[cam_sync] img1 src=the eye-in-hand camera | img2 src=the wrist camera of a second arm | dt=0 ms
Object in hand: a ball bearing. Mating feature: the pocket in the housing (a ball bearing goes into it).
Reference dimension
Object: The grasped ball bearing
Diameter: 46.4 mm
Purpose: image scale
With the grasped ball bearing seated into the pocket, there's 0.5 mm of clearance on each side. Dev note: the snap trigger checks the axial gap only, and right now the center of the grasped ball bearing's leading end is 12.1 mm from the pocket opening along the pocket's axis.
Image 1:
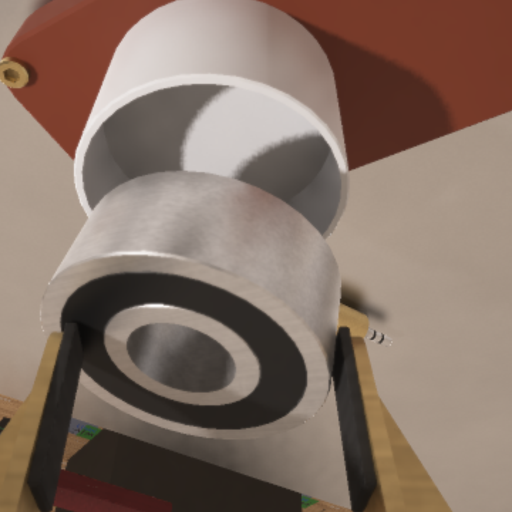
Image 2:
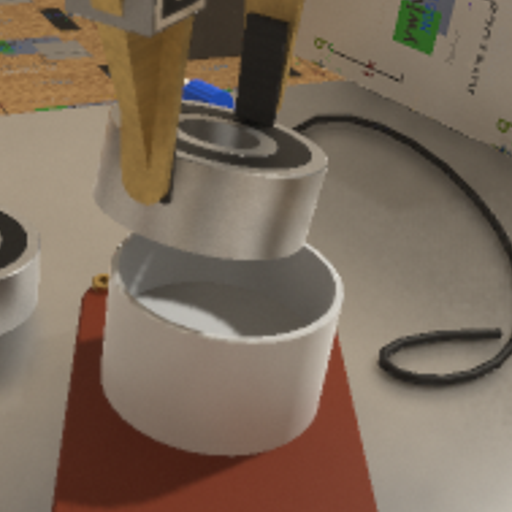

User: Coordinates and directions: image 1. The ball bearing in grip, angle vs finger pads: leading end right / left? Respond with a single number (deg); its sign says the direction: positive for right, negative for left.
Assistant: 13
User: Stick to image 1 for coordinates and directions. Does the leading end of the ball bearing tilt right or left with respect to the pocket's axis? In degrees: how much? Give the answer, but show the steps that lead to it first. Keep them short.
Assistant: Leading end at [209, 274]
10 mm back along its center line: [194, 319]
If it were straight, that would be at [204, 321]
The difference has a component of 10.8 px left
At about 6.08 px/mm, that's 10.8 / 6.08 = 1.8 mm
Its back end leans asin(1.8 / 10) = 10° that way, so its leading end points right
Answer: right, 10 degrees
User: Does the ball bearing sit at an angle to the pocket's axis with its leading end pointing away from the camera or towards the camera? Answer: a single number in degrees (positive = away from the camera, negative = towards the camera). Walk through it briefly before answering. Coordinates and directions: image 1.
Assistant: Leading end at [209, 274]
10 mm back along its center line: [194, 319]
If it were straight, that would be at [204, 321]
The difference has a component of 0.5 px towards the camera
At about 3.62 px/mm, that's 0.5 / 3.62 = 0.1 mm
Its back end leans asin(0.1 / 10) = 1° that way, so its leading end points away from the camera
Answer: 1
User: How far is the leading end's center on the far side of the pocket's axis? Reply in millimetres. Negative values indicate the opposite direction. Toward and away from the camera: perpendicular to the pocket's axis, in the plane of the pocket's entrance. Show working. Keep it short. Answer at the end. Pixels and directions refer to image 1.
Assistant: Image 1: leading end at [209, 274], pocket at [211, 193]
Image 2: leading end at [199, 212], pocket at [226, 272]
Let g be the gap along the axis, d the offset away from image 1's camera, and s the offset to the right in image 1
s ≈ 1.1 mm
In image 1 it looks 14.2 mm out along the axis: 0.68 g + 0.73 d - 0.01 s = 14.2
In image 2 it looks -7.8 mm across the axis (right is positive): -0.88 d - 0.47 s = -7.8
Solving: g = 12.0 mm, d = 8.3 mm
Answer: 8.3
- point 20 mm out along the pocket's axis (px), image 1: [202, 279]
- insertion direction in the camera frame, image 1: [0.03, -0.65, 0.76]
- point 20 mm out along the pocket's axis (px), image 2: [239, 190]
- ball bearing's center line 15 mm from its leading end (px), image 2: [215, 146]
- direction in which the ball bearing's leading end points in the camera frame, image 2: [-0.20, 0.90, 0.39]
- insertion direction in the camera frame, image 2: [-0.08, 0.85, 0.52]
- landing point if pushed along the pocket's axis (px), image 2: [192, 260]
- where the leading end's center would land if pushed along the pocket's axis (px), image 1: [214, 225]
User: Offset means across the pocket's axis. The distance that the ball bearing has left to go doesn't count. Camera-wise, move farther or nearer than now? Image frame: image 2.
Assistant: Nearer
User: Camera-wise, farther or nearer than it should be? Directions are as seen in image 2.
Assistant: Farther
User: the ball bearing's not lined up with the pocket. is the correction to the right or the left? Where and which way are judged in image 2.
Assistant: to the right
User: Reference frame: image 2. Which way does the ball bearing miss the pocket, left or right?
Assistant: left
